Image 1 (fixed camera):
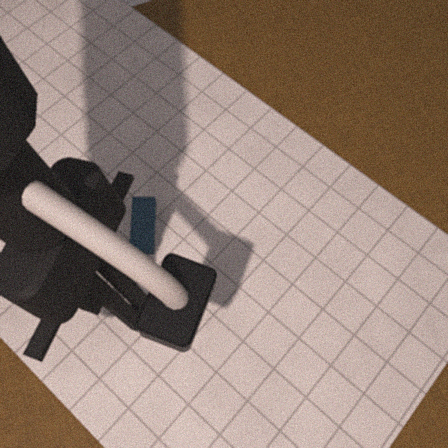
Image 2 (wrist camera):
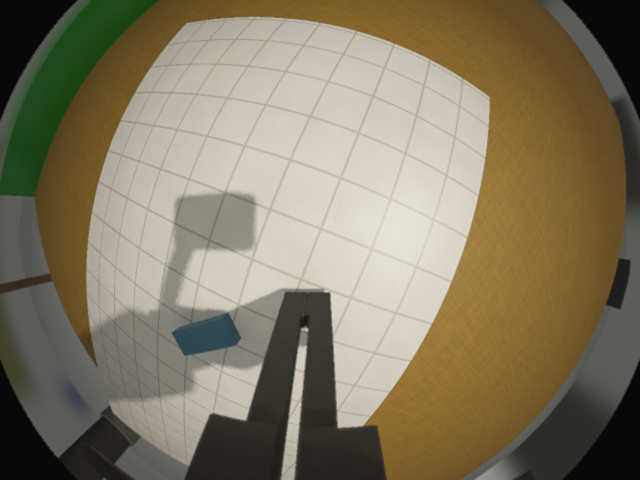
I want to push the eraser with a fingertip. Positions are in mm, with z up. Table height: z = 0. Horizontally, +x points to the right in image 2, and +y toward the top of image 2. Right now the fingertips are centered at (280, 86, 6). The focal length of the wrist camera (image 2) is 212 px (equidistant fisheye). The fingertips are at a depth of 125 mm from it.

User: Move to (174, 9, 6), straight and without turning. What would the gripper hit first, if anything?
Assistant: The eraser
